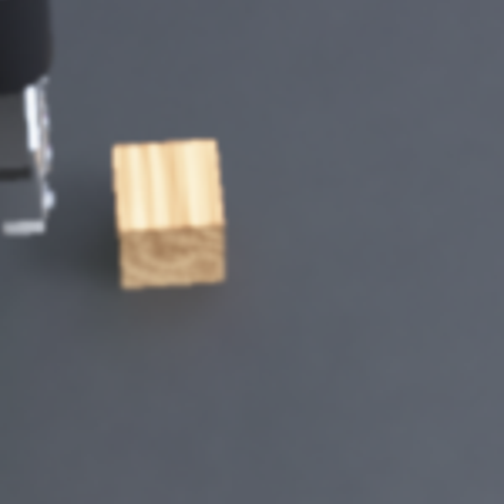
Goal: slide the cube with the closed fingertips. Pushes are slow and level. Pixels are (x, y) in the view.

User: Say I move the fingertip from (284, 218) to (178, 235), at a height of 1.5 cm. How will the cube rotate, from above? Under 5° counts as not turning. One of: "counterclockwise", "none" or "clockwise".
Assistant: clockwise
